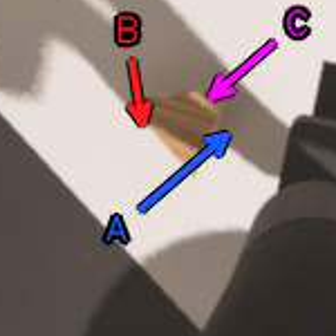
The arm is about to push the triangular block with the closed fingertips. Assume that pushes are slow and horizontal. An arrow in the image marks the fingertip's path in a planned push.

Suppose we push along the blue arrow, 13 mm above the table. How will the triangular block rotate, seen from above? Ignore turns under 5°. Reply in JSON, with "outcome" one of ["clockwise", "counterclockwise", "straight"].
{"outcome": "counterclockwise"}
